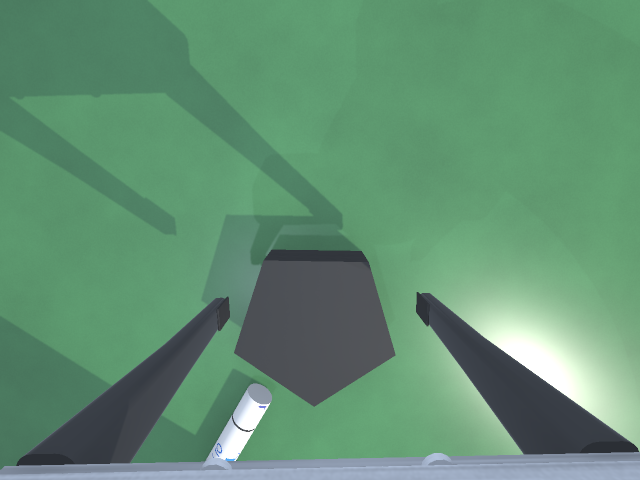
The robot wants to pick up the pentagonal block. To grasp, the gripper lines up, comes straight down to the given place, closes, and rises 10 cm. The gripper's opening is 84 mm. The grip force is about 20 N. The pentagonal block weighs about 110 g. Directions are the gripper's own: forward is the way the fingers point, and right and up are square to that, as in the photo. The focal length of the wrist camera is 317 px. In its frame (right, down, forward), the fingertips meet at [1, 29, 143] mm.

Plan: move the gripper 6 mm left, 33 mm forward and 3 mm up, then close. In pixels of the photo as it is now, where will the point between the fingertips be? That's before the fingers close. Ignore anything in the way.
[311, 277]

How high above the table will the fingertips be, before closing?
9 mm

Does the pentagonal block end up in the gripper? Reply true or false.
true
